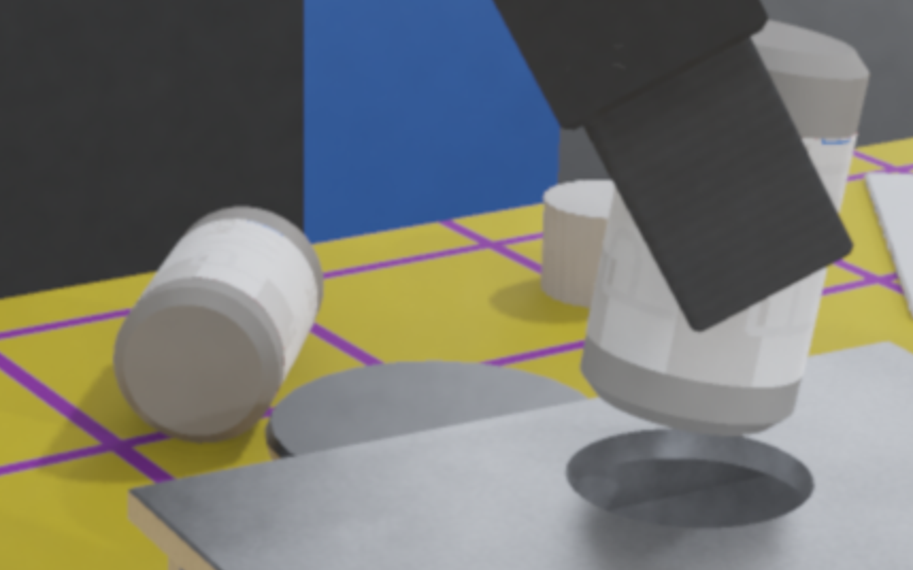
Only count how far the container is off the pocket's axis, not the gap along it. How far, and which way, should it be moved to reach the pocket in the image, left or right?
1 mm right
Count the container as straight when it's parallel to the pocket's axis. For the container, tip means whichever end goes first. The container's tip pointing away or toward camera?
toward
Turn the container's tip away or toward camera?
away
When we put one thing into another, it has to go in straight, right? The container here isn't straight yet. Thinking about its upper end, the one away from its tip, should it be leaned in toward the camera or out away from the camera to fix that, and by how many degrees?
In toward the camera, 6 degrees.
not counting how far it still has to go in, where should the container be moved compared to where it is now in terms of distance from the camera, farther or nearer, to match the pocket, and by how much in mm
nearer, 7 mm
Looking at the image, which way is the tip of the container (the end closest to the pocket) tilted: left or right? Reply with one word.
left
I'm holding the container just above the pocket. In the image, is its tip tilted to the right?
No
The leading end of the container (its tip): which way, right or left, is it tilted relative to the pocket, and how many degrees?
Left, 8°
